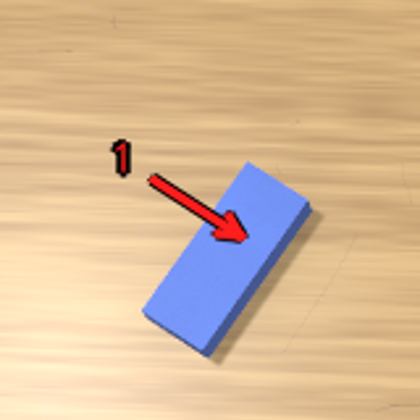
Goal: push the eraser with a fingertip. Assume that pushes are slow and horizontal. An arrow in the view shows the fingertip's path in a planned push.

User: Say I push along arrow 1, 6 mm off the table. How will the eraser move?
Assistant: It slides, and turns clockwise by about 25° (seen from above).
